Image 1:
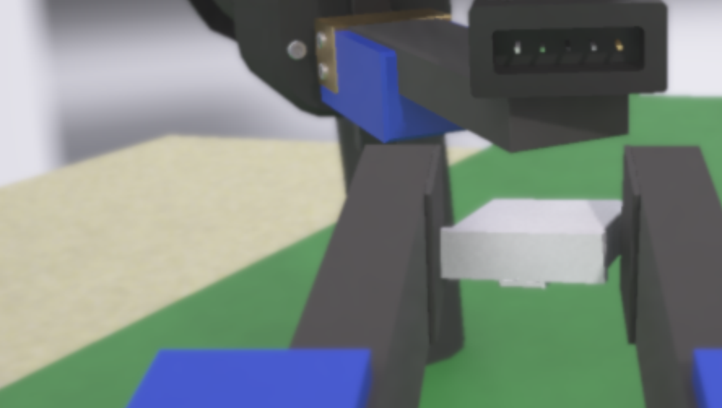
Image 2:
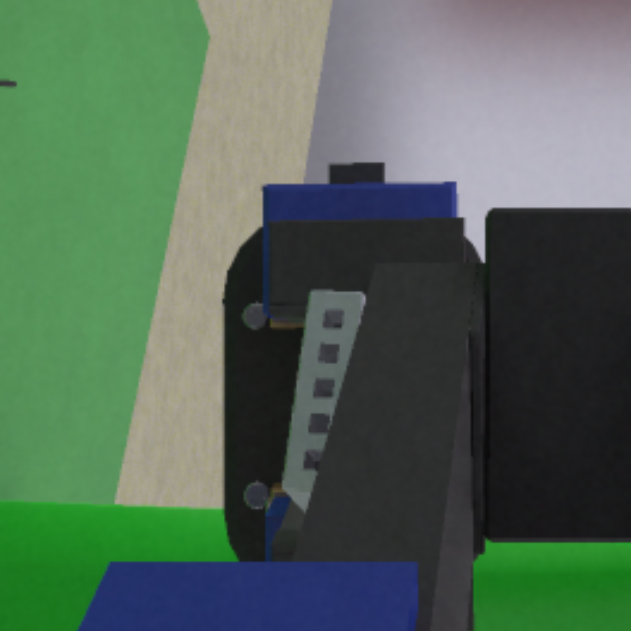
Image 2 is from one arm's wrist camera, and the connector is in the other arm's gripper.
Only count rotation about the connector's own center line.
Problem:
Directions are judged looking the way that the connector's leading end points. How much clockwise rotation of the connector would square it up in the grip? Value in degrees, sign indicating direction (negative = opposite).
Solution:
4
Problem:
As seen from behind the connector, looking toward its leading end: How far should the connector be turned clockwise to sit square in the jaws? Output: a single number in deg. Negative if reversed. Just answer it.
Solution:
4
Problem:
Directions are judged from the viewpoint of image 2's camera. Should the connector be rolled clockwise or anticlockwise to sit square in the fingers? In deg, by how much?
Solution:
Anticlockwise, 4°
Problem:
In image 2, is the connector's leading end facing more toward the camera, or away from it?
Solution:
Toward
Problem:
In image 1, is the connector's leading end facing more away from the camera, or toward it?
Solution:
Away
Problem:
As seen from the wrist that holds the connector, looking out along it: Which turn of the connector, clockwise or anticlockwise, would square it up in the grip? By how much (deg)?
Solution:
Clockwise, 4°
